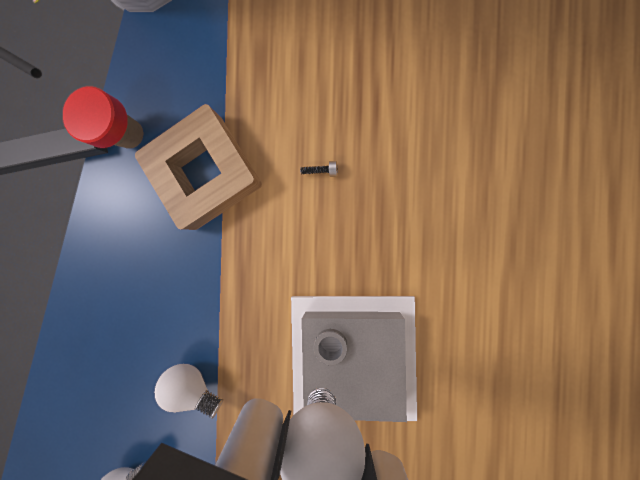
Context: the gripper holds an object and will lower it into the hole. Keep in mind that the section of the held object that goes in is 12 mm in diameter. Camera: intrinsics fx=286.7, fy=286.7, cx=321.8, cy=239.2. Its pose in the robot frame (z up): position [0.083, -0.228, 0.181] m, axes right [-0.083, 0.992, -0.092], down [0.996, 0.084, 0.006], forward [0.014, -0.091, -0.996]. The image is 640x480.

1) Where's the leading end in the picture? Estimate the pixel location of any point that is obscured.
(321, 401)
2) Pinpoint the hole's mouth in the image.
(330, 348)
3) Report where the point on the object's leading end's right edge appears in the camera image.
(335, 403)
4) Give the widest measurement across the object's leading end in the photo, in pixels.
28 px
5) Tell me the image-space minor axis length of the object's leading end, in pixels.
28 px
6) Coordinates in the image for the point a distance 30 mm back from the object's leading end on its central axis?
(321, 458)
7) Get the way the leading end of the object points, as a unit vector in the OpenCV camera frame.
[0.00, 0.00, 1.00]
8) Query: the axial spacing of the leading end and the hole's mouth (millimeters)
42.3 mm
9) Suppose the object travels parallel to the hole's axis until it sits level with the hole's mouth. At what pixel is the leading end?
(329, 358)
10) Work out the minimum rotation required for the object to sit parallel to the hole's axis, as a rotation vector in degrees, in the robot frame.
[5, 1, 0]
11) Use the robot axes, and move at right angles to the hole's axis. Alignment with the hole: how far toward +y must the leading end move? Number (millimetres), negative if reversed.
+0.3
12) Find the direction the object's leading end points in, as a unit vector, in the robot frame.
[0.01, -0.09, -1.00]
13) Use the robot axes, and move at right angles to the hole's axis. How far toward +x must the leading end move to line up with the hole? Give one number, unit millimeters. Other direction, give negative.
-5.3
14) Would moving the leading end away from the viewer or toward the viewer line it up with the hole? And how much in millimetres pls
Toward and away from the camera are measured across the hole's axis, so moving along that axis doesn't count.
Toward, 5.3 mm
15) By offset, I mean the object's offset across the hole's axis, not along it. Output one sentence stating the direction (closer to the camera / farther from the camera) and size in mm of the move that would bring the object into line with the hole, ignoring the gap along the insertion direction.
Move it 5.3 mm closer to the camera.
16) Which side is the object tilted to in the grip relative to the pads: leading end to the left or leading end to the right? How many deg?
0 deg
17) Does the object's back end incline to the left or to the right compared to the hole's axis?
Right
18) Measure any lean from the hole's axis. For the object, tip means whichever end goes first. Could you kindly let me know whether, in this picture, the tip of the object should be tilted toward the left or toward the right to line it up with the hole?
The tip should be tilted toward the right.
